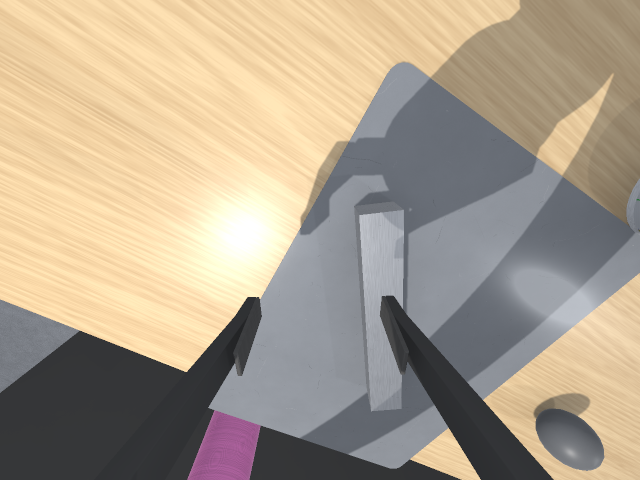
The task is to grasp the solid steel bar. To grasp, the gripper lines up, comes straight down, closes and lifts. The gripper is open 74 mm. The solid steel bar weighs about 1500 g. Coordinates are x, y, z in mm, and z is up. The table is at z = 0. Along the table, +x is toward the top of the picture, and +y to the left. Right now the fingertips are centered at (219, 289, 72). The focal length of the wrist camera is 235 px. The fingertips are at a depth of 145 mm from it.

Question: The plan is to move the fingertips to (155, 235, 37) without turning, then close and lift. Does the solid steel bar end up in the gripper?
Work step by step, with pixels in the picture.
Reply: Open fingertips: (340, 342) and (426, 341)
Their height above the table: 37 mm
Way in: clear.
Between the pads: nothing. They close 10 mm short of it.
Answer: No.
